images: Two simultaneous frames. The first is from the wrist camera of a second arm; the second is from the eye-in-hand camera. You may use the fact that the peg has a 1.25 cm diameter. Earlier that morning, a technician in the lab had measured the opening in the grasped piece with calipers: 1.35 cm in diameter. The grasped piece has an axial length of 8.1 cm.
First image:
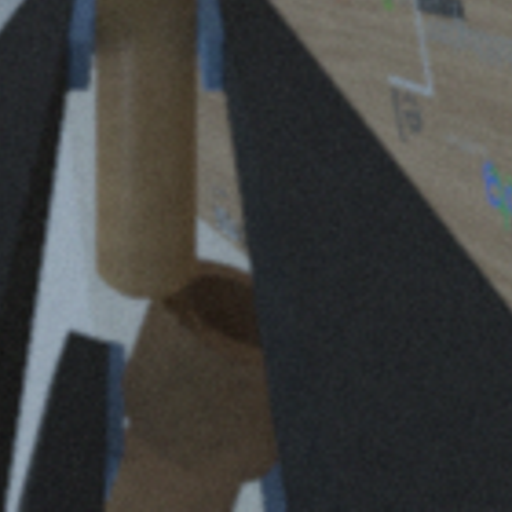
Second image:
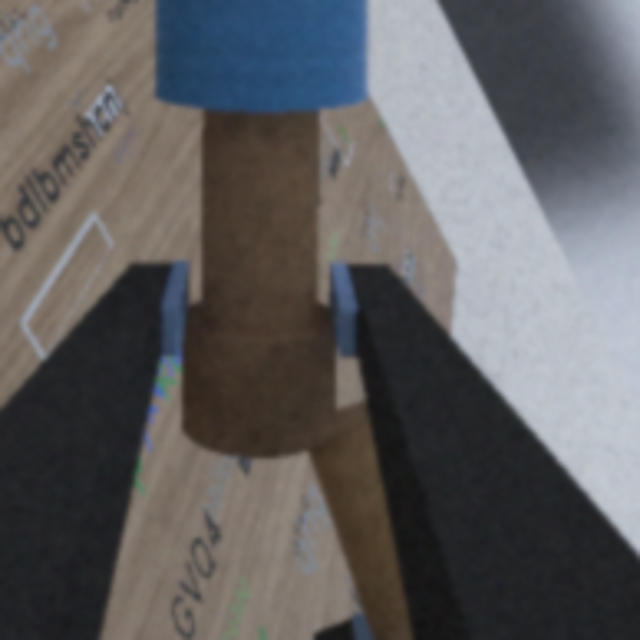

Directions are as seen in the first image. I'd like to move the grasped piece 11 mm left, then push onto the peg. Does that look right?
No. Swing the grasped piece's rear end 20° right, pivoting on its leading end. Then make that move, and push it straight on.
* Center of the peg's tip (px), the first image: (146, 278)
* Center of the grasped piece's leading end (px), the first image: (237, 309)
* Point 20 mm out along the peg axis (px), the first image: (146, 436)
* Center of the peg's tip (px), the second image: (346, 420)
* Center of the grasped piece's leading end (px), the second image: (258, 424)
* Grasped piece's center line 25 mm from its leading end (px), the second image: (260, 235)
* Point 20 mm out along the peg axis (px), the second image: (296, 277)
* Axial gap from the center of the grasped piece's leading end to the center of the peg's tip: 4 mm
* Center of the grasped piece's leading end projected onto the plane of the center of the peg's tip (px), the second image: (267, 450)
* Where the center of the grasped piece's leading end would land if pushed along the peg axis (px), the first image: (237, 282)
